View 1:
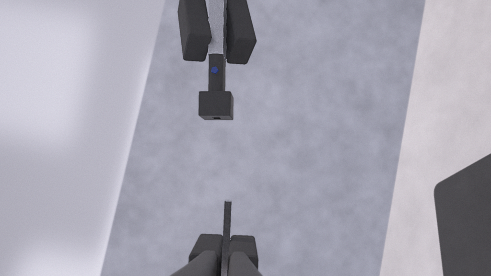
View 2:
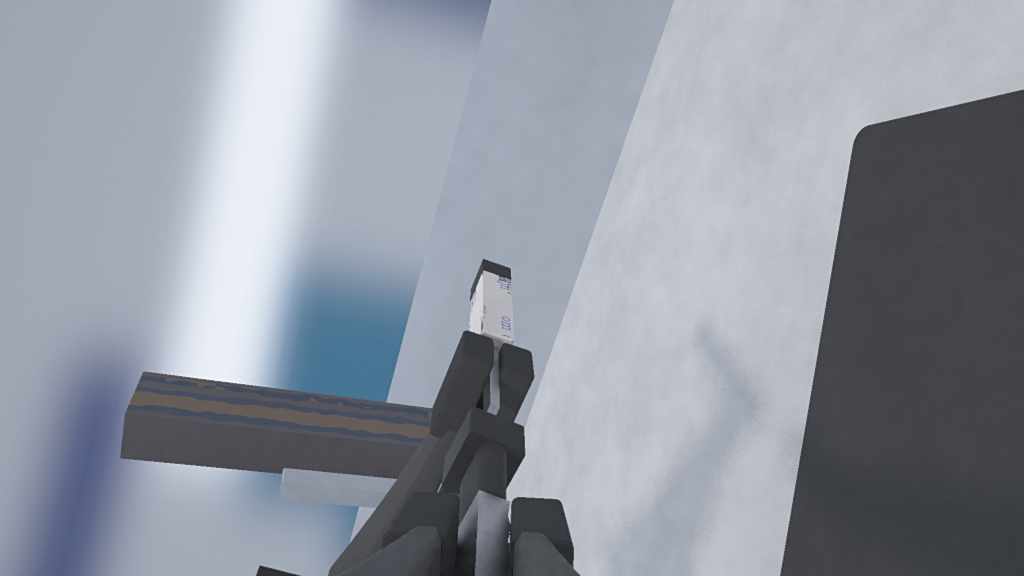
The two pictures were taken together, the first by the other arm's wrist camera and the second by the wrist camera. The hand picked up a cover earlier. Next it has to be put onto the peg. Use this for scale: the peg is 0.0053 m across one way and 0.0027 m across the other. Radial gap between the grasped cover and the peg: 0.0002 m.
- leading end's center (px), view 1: [216, 118]
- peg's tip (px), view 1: [228, 200]
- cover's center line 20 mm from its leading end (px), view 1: [217, 70]
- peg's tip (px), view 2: [491, 413]
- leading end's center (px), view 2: [484, 442]
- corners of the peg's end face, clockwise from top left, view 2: [490, 404], [499, 407], [492, 422], [483, 419]
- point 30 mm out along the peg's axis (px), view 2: [492, 488]
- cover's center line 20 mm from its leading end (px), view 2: [481, 502]
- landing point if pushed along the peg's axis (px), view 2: [484, 366]
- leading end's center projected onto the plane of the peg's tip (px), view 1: [213, 195]

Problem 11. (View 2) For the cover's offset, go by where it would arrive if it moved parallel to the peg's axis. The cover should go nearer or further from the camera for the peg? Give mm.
Further, 15 mm.

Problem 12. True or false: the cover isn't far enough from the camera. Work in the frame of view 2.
True

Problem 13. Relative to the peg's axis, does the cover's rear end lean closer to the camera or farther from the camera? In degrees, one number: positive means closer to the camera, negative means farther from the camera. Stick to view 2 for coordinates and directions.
2

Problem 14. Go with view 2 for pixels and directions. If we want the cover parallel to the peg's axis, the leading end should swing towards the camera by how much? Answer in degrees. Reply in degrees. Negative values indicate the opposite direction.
2

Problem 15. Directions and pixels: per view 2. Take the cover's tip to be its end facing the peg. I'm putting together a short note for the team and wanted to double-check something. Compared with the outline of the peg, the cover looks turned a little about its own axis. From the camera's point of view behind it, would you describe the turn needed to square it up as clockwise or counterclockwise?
Counterclockwise

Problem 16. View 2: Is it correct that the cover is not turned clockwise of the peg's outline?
No

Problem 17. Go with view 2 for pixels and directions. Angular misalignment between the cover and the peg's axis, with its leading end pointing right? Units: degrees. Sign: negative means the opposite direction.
1

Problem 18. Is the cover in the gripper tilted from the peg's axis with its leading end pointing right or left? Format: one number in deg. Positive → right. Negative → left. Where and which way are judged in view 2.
1

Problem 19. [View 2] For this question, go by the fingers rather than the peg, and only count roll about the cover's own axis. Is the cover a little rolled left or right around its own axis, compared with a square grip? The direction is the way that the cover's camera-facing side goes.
right
